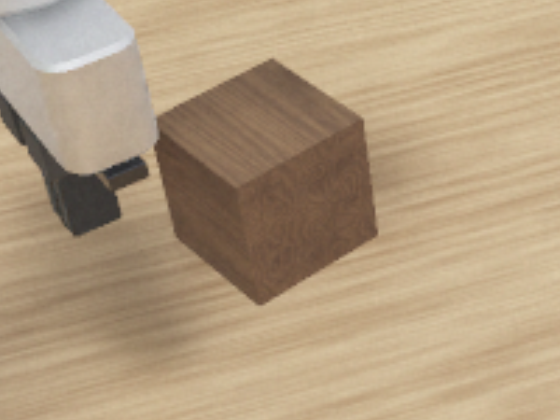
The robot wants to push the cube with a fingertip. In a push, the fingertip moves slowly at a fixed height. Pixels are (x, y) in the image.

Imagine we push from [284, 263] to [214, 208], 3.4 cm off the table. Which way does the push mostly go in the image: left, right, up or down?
left

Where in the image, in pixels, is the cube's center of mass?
[265, 179]

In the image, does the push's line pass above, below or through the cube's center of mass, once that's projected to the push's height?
Below it

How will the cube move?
It slides, and turns clockwise by about 30° (seen from above).
